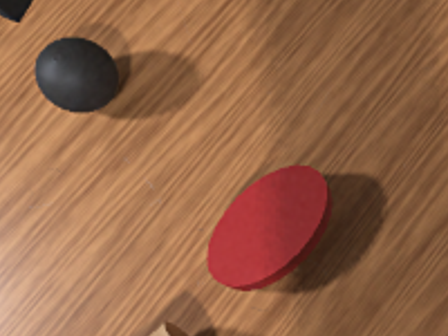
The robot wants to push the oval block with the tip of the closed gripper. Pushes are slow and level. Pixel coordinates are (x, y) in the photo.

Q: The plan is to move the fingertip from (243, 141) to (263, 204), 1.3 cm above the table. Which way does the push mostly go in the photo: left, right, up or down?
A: down

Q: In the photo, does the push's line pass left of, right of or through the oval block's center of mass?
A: Through it

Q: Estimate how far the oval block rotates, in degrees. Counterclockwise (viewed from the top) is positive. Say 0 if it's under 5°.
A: 0
